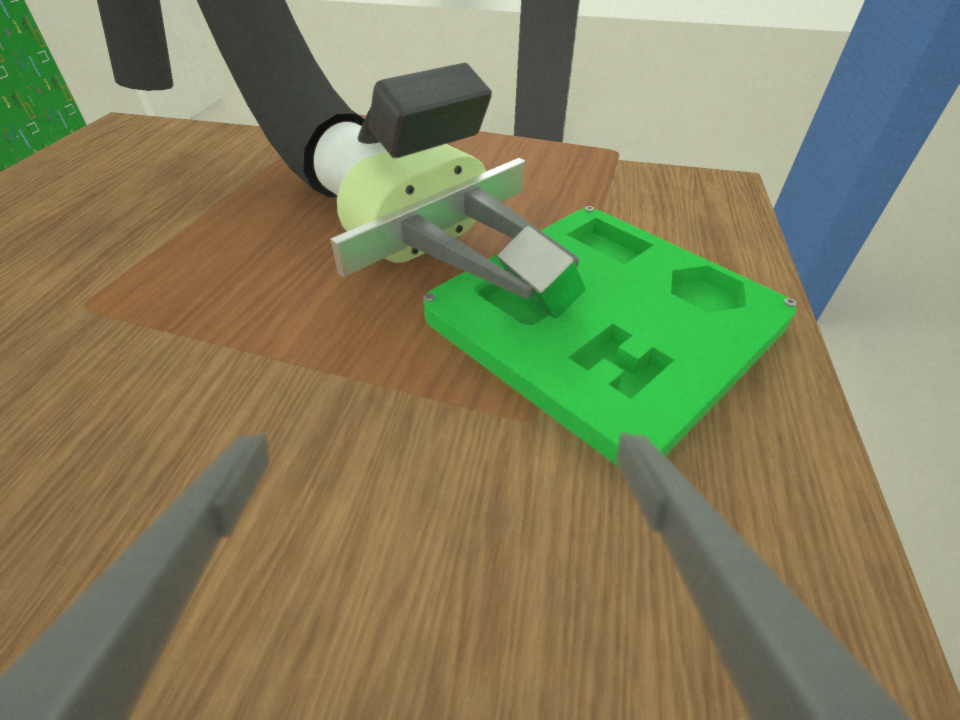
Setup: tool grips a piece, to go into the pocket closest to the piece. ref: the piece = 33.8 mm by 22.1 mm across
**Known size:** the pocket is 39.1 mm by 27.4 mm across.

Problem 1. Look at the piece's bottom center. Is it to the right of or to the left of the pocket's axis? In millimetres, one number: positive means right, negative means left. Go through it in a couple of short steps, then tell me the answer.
Bottom at (549, 287), pocket at (519, 295)
Gap along the axis ≈ 6.0 mm
Pushed straight in, it lands at (548, 296)
Its miss has a component of 29.4 px right
Scale that way ≈ 1.91 px/mm
Offset = 29.4 / 1.91 = 15.4 mm
Answer: +15.4
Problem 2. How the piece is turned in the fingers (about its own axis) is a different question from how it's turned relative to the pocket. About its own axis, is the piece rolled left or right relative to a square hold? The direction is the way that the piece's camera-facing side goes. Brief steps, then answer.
Across its bottom, its midline runs from (535, 301) to (563, 273)
Square in the fingers, that would run from (537, 302) to (561, 272)
So it's rolled about 9° left
Answer: left
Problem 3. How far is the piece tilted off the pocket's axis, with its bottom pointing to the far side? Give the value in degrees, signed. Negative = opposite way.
+24
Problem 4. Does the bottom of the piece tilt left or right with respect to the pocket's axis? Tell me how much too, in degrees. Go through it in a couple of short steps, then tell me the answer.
Bottom at (549, 287)
20 mm back along its center line: (538, 267)
If it were straight, that would be at (553, 254)
The difference has a component of 14.1 px left
At about 2.06 px/mm, that's 14.1 / 2.06 = 6.8 mm
Its top leans asin(6.8 / 20) = 20° that way, so its bottom points right
Answer: right, 20 degrees
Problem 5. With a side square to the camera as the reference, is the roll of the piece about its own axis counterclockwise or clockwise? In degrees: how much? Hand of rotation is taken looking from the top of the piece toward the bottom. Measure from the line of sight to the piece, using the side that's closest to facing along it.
counterclockwise, 18 degrees
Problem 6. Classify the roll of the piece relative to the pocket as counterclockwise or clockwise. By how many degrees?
clockwise, 8 degrees
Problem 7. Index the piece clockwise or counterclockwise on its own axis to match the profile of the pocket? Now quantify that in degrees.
counterclockwise, 8 degrees
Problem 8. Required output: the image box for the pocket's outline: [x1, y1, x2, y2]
[474, 269, 564, 324]
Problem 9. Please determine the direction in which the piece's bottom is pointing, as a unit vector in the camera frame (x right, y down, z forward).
[0.38, 0.38, 0.84]
